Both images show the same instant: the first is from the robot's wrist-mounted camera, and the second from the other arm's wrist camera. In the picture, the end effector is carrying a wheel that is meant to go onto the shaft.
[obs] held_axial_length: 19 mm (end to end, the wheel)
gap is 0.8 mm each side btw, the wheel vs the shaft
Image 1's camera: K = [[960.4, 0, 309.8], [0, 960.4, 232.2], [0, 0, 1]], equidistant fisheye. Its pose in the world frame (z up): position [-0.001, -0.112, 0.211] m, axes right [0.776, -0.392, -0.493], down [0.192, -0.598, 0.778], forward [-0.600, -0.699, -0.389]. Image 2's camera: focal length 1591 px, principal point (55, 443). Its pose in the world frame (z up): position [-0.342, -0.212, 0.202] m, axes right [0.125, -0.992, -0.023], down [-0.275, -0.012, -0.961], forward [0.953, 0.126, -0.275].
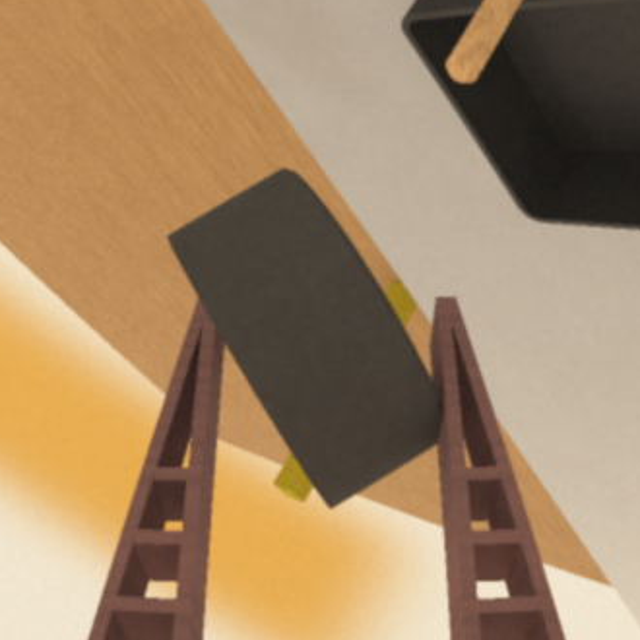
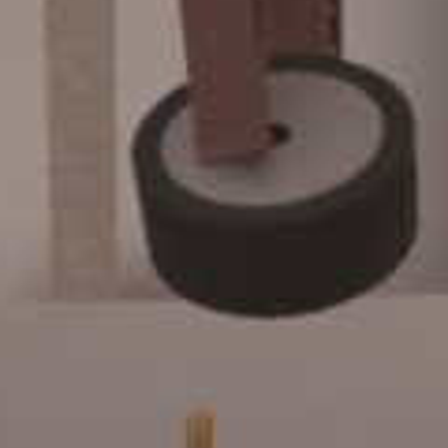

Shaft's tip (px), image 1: (458, 75)
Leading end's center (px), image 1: (366, 302)
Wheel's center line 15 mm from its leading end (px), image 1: (275, 356)
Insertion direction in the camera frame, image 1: [0.49, -0.78, 0.39]
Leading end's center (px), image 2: (281, 231)
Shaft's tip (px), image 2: (198, 410)
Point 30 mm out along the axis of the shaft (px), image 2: (198, 240)
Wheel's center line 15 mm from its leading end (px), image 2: (273, 157)
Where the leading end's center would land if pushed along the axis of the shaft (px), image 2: (278, 417)
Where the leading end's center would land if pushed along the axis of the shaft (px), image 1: (462, 135)

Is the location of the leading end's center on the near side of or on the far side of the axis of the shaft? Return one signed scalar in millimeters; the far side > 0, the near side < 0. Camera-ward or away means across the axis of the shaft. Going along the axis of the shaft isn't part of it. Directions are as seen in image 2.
-4

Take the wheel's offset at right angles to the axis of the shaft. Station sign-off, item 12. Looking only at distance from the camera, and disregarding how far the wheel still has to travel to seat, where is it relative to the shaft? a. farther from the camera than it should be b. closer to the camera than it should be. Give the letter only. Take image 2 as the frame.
b

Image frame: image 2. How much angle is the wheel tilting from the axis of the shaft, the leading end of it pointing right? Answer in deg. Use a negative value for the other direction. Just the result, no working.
6

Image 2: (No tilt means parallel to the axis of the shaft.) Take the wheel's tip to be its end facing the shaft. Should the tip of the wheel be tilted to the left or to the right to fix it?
The tip should be tilted to the left.

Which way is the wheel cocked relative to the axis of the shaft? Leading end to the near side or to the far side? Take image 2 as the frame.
Far side
